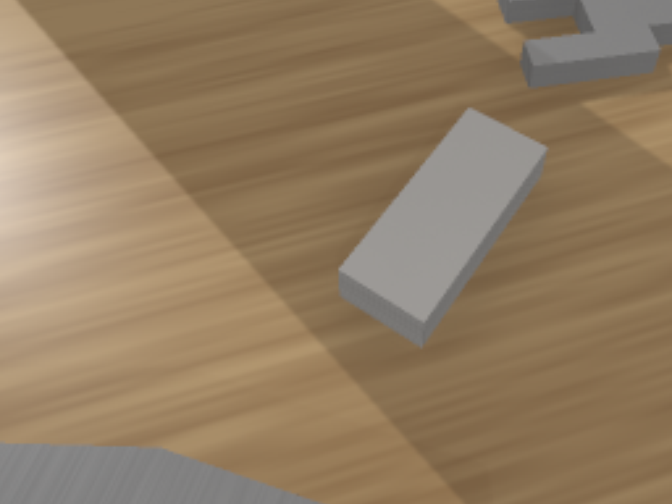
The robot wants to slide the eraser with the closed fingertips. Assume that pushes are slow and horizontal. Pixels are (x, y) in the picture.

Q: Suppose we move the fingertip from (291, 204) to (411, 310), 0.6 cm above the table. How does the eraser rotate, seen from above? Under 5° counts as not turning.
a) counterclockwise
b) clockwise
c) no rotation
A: a
